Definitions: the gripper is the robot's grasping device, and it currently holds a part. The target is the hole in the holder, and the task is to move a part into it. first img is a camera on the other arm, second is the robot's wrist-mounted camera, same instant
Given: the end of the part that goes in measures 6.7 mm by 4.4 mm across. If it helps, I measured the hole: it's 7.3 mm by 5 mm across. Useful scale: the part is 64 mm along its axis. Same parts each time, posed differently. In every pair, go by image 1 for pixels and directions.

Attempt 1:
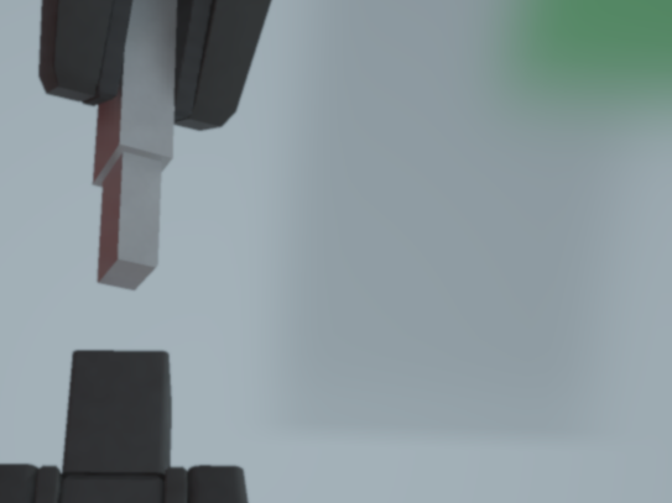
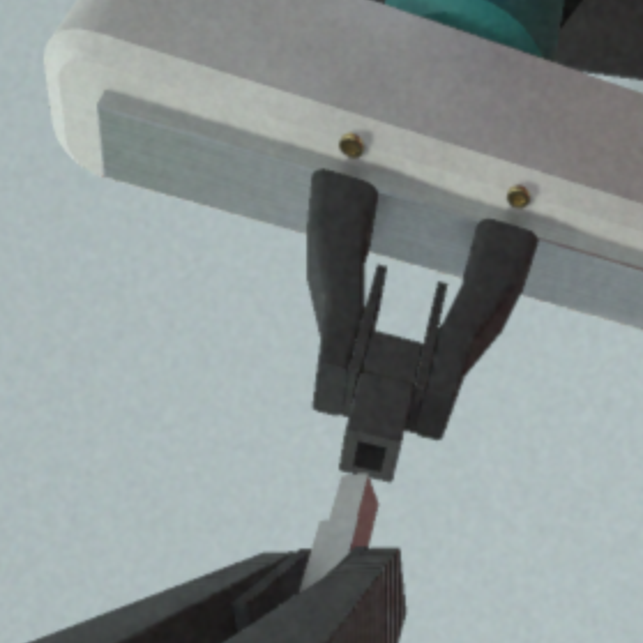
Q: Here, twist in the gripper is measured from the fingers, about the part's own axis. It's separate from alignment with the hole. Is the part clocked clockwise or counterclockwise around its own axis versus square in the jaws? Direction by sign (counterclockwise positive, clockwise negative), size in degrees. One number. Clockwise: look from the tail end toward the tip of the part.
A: +4
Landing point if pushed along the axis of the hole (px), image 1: (121, 358)
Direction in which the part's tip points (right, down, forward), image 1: [-0.02, 0.96, -0.29]

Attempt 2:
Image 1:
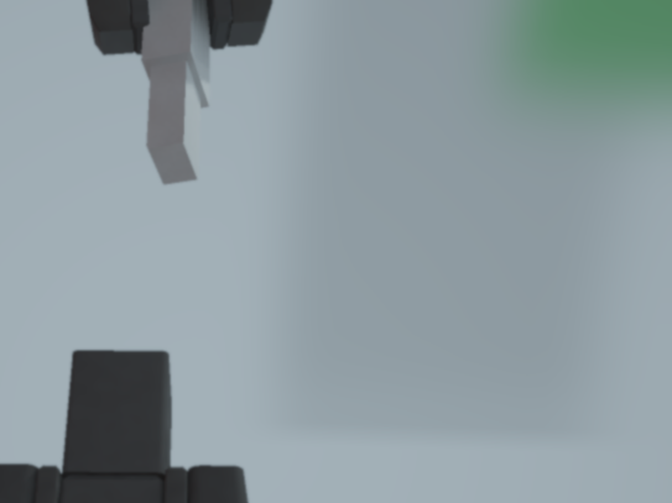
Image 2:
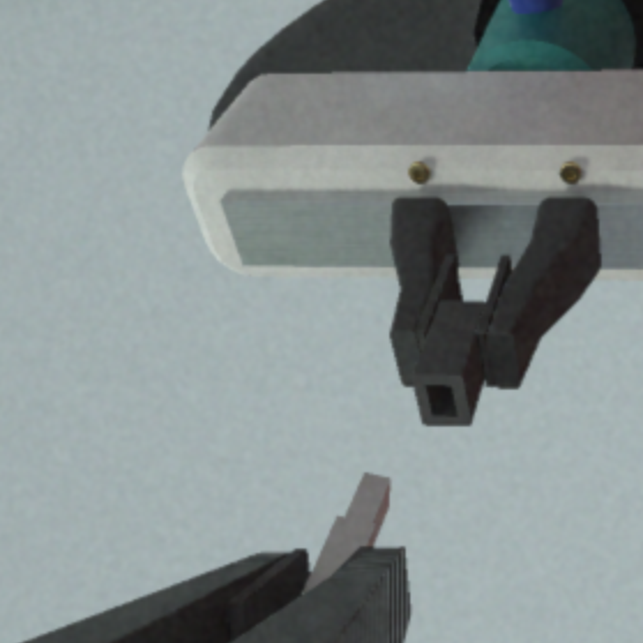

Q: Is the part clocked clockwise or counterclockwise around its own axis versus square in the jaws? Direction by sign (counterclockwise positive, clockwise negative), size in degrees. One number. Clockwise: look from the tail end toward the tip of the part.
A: -14
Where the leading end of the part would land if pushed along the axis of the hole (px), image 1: (166, 366)
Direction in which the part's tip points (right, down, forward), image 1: [-0.02, 0.90, -0.44]

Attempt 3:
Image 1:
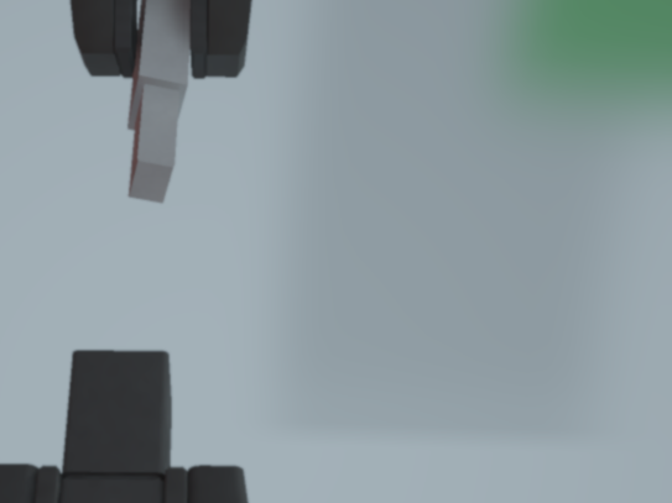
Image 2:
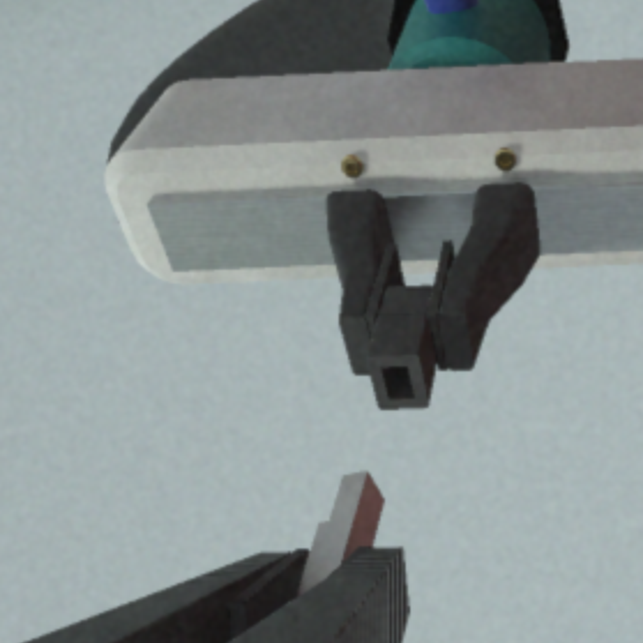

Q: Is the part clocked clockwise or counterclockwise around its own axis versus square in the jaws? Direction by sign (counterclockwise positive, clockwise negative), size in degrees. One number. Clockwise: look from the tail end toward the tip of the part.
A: +13
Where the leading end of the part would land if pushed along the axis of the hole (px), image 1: (141, 385)
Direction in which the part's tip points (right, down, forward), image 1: [-0.03, 0.88, -0.48]

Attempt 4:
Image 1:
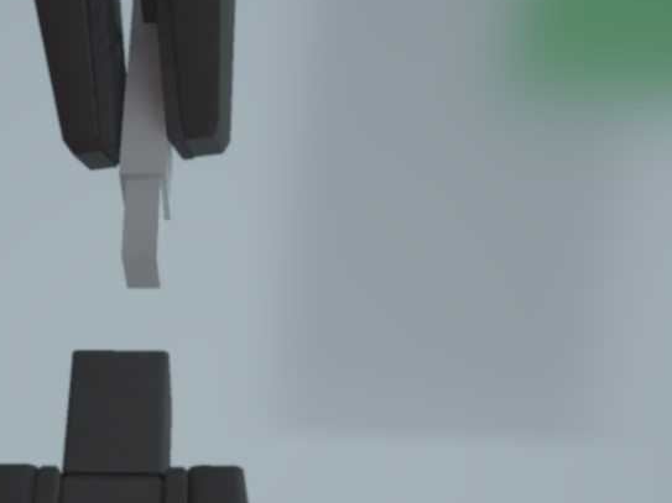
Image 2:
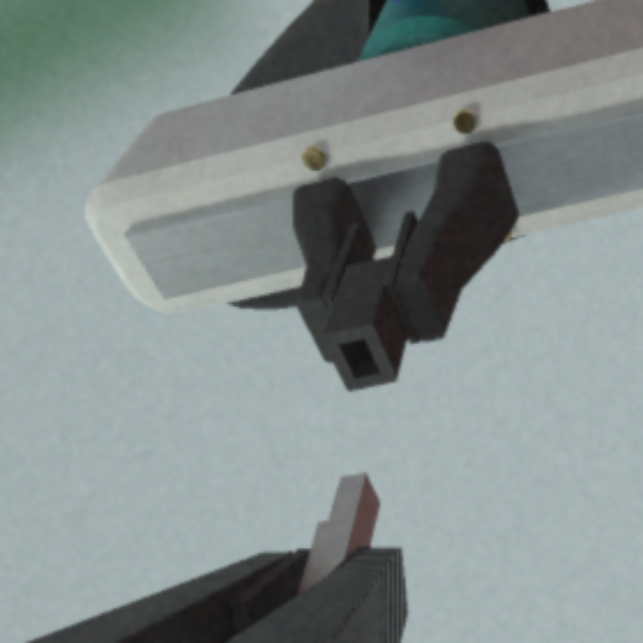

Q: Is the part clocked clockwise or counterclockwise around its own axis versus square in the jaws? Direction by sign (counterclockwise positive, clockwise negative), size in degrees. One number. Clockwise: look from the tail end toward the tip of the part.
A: +9
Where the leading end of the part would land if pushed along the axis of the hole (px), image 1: (133, 431)
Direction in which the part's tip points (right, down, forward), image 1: [-0.01, 0.88, -0.48]
